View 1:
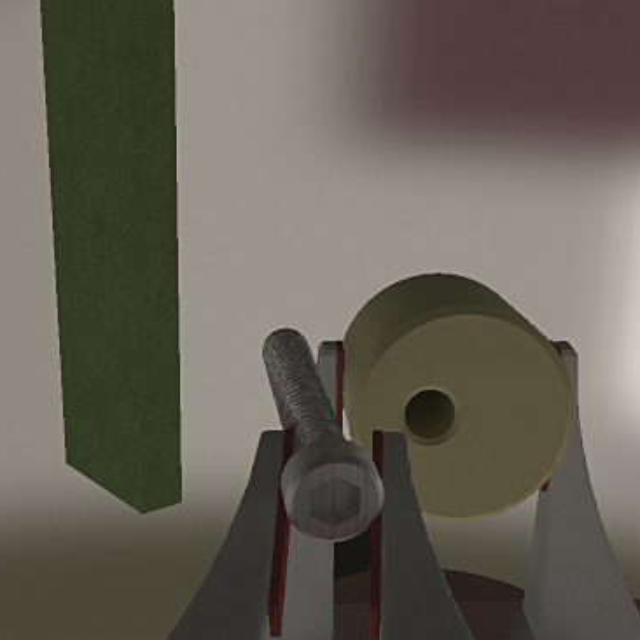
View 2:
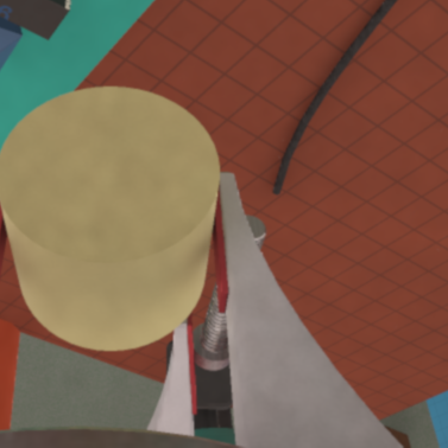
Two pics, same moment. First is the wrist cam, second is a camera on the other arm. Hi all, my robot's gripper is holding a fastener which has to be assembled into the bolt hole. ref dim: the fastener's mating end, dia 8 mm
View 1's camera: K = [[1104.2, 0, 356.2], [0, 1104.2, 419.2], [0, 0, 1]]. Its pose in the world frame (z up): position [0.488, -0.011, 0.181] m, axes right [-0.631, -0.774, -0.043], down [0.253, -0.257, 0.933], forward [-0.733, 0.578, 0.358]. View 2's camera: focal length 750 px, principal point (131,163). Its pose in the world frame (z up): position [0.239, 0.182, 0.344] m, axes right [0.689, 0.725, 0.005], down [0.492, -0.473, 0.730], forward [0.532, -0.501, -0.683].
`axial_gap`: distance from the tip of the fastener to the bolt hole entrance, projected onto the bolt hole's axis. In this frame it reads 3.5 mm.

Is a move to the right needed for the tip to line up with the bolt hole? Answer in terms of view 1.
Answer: Yes
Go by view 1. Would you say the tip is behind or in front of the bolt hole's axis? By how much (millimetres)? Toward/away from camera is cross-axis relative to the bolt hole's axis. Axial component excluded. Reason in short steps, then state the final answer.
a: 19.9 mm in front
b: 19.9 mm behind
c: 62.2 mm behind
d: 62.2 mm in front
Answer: Tip at (285,349), bolt hole at (430,416)
Gap along the axis ≈ 3.5 mm
Pushed straight in, it lands at (284,344)
Its miss has a component of 111.6 px toward the viewer
Scale that way ≈ 5.61 px/mm
Offset = 111.6 / 5.61 = 19.9 mm
Answer: a
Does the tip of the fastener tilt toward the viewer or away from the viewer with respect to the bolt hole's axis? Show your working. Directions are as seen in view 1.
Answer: Tip at (285,349)
50 mm back along its center line: (331,489)
If it were straight, that would be at (291,440)
The difference has a component of 61.2 px away from the viewer
At about 7.61 px/mm, that's 61.2 / 7.61 = 8.0 mm
Its back end leans asin(8.0 / 50) = 9° that way, so its tip points toward the viewer
Answer: Toward
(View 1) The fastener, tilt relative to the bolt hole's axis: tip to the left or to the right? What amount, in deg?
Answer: Left, 3°
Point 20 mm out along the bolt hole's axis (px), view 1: (448,451)
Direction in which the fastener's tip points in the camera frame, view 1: [-0.18, -0.41, 0.90]
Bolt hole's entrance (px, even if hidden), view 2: (139,265)
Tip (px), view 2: (250,226)
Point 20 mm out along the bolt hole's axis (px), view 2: (139,308)
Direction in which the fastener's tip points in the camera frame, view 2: [0.10, -0.72, -0.69]
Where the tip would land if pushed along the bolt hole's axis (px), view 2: (252,218)
